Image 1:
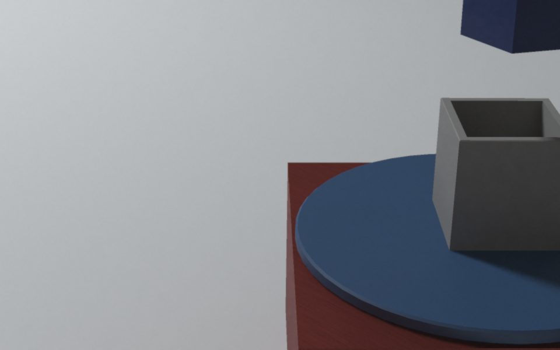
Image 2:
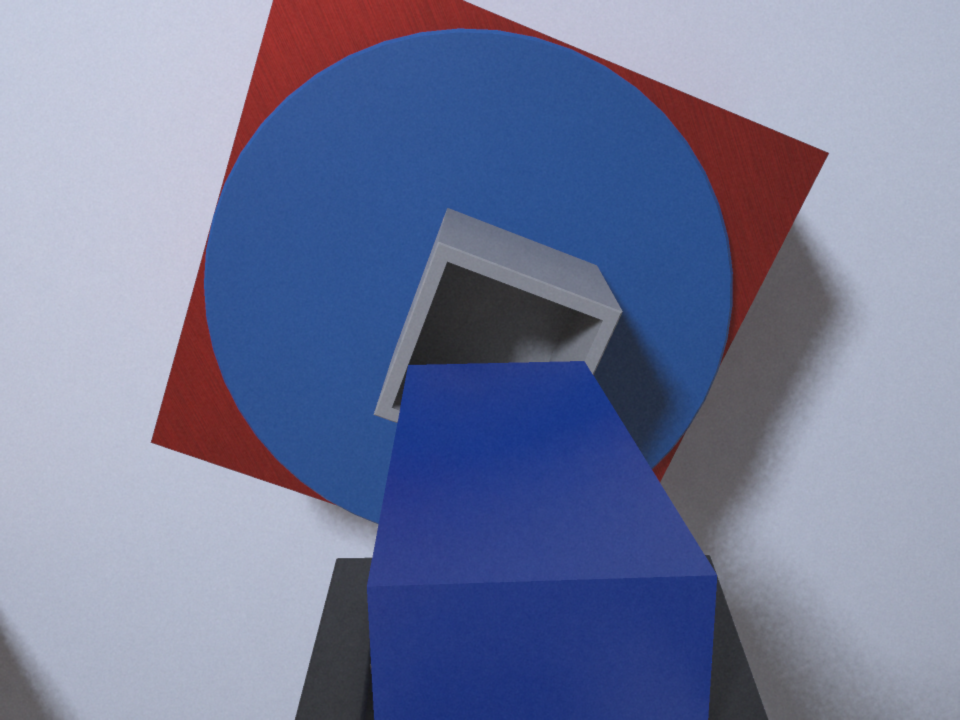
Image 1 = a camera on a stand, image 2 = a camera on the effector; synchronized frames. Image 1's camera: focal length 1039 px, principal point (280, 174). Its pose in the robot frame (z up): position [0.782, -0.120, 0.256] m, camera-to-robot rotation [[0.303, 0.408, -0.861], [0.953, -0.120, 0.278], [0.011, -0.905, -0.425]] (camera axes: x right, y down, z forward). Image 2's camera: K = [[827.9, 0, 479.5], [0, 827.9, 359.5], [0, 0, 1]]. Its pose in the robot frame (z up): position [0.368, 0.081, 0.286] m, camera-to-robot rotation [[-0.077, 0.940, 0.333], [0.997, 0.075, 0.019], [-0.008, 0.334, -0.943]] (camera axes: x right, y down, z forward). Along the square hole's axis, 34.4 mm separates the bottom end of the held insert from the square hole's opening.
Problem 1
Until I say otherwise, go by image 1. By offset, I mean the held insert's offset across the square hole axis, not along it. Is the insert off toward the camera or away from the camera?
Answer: toward the camera
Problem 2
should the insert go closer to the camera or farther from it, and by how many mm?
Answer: farther from the camera, 4 mm
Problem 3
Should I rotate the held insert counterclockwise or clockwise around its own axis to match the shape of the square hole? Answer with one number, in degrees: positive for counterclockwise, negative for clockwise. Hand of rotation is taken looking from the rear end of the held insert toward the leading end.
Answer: -21.9
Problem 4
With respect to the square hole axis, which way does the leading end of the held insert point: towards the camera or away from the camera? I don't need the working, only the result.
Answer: towards
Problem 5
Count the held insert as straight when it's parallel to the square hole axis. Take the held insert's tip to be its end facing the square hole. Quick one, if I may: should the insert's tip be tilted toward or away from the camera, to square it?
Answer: Away
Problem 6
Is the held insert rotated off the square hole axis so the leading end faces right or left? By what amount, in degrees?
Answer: 0.8° right
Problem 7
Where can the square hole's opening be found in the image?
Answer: (506, 118)
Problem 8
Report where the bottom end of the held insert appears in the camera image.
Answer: (523, 40)
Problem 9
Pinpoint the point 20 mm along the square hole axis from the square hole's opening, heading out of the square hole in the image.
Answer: (511, 71)
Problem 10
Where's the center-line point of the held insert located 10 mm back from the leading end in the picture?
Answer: (525, 15)
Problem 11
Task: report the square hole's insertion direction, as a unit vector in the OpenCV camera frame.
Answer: [-0.01, 0.91, 0.43]
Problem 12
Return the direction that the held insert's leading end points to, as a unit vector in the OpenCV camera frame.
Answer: [-0.02, 0.94, 0.34]
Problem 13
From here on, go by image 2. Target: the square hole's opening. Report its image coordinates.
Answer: (495, 364)
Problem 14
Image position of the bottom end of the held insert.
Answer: (497, 446)
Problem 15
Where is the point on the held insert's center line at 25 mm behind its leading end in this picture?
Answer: (505, 496)
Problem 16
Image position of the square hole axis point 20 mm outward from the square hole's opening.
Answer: (496, 395)
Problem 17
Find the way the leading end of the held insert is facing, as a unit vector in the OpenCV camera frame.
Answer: [-0.04, -0.25, 0.97]
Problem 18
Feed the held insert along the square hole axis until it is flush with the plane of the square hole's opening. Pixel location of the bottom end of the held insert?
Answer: (495, 385)
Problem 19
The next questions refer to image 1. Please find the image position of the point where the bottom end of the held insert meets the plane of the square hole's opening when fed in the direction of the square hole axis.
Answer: (514, 122)
